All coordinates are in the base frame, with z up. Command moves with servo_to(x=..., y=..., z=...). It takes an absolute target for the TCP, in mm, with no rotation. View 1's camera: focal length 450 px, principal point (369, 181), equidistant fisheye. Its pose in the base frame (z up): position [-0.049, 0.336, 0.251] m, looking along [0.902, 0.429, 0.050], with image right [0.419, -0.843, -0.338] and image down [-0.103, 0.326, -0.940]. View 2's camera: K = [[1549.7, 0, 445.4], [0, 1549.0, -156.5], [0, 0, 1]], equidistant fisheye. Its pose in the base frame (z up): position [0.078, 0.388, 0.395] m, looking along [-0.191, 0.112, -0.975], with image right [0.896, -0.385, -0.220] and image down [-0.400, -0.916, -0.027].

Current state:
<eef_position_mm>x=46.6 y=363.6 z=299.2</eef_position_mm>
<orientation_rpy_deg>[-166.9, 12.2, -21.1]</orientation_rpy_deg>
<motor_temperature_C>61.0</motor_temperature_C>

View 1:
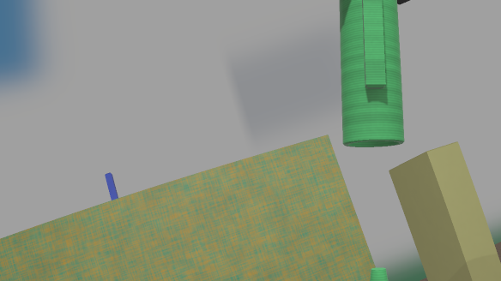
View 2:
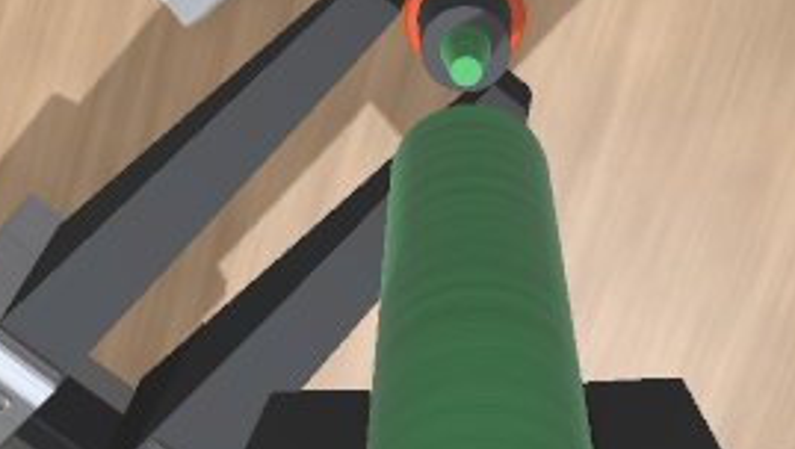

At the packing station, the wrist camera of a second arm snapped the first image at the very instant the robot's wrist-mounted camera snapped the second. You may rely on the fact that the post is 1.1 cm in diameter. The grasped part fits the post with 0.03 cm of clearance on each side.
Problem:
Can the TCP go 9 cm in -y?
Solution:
servo_to(x=46.6, y=273.6, z=299.2)
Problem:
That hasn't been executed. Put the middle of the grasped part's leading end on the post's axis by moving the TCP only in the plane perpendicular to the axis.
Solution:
servo_to(x=46.6, y=363.5, z=299.2)
